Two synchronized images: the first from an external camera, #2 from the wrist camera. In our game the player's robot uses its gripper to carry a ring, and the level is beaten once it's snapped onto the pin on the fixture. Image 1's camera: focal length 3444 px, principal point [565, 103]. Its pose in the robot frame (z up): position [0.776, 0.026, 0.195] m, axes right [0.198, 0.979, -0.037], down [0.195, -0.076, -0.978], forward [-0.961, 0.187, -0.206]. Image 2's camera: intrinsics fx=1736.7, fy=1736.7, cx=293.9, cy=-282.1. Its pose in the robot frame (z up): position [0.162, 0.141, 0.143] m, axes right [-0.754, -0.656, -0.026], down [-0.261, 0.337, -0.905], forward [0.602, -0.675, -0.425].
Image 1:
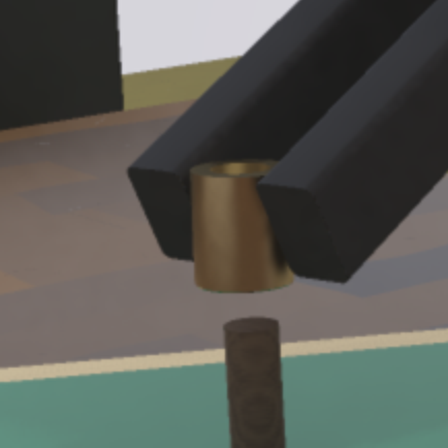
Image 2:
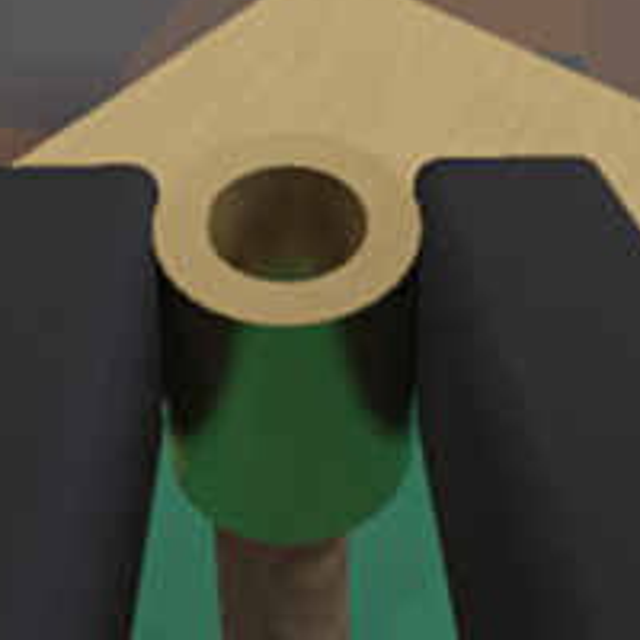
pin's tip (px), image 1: [251, 324]
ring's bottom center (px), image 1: [244, 282]
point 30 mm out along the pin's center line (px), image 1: [241, 149]
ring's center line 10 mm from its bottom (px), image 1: [242, 224]
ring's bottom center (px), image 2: [290, 438]
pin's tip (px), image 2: [280, 513]
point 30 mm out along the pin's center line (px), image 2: [265, 168]
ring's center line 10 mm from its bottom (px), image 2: [288, 330]
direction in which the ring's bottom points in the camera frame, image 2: [0.01, 0.89, 0.46]
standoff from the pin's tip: 7.1 mm
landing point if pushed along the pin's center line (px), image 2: [293, 512]
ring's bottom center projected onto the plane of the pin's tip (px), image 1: [247, 323]

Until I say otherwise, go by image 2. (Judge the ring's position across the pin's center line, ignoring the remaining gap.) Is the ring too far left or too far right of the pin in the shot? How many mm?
Right, 0.9 mm

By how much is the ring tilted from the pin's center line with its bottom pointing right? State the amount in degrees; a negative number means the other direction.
-0.8

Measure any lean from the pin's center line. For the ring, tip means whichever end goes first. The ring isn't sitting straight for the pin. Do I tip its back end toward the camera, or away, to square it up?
Away

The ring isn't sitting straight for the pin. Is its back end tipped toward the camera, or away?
Toward
